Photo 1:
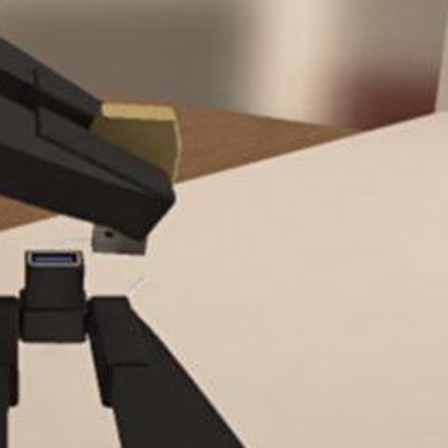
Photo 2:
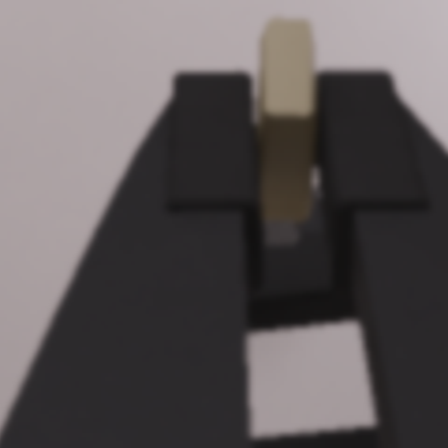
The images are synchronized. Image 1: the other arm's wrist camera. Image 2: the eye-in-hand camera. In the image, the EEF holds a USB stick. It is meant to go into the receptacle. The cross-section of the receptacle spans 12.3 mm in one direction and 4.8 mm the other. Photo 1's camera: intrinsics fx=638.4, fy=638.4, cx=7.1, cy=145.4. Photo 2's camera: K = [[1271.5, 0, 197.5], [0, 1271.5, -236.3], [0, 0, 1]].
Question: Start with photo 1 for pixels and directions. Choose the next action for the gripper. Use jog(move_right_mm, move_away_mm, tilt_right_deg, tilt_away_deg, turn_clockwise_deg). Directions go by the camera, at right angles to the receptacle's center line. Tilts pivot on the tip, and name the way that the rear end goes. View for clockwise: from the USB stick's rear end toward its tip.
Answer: jog(-15.2, 16.7, -3, 6, -3)
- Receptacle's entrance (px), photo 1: [54, 258]
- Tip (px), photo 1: [117, 248]
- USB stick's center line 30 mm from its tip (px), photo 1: [135, 133]
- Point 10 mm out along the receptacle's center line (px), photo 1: [55, 225]
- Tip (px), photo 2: [279, 205]
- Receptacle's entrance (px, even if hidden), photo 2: [166, 345]
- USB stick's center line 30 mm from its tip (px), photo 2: [287, 86]
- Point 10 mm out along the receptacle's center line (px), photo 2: [156, 317]
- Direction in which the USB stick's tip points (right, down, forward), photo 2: [0.01, 0.74, 0.67]
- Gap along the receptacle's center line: 15 mm
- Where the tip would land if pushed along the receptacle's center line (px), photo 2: [287, 251]
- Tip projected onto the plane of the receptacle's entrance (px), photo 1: [113, 302]

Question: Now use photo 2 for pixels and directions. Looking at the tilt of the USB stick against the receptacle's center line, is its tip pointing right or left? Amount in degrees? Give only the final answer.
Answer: Left, 6 deg
